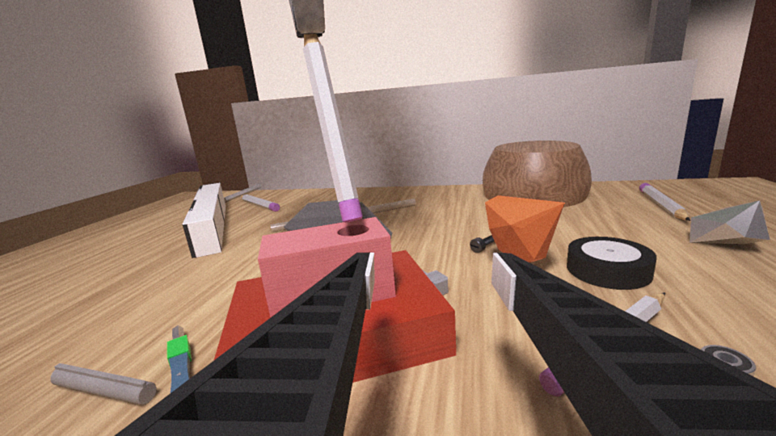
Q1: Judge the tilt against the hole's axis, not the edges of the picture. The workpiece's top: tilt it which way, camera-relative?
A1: Toward the camera.

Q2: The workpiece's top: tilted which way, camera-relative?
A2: Away from the camera.

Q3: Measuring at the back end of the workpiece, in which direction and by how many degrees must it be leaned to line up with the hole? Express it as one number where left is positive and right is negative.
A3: -6°
